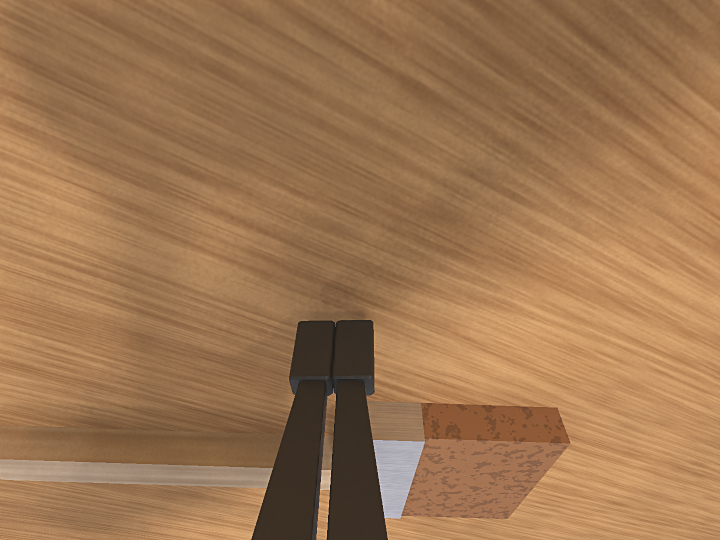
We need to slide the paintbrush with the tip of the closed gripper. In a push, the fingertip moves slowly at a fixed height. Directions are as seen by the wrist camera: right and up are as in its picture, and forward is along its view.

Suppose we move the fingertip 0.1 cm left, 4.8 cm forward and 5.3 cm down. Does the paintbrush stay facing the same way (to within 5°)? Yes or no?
Yes
